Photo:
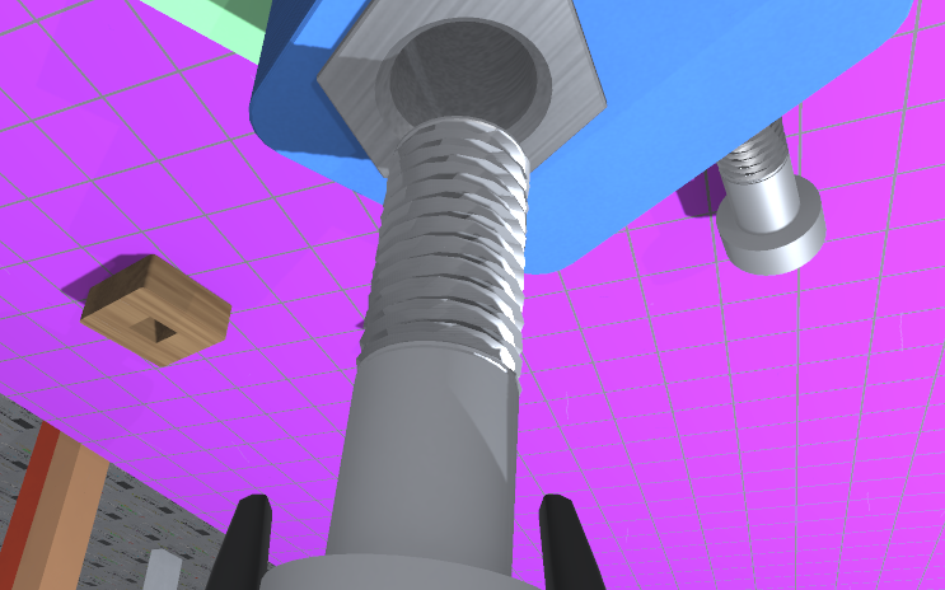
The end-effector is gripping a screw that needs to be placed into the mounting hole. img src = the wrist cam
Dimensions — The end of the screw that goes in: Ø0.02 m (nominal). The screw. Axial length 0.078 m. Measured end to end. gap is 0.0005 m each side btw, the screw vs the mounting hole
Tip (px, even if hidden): [460, 166]
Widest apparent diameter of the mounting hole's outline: 148 px
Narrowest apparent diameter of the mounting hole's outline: 119 px
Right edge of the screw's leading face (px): [524, 169]
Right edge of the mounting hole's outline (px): [537, 95]
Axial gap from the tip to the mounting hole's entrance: 8.1 mm
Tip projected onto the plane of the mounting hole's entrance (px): [460, 126]
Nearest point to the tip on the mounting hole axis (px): [462, 135]
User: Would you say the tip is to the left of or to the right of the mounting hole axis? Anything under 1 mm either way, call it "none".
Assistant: none
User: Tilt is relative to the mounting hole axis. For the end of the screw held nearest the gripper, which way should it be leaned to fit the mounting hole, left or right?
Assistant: right
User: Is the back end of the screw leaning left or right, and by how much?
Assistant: Left, 4°
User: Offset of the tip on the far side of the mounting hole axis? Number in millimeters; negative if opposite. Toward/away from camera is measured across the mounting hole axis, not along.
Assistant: 5.7
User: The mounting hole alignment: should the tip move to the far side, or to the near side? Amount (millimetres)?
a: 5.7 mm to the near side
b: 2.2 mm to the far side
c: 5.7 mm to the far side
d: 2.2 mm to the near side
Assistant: a
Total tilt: 4 deg
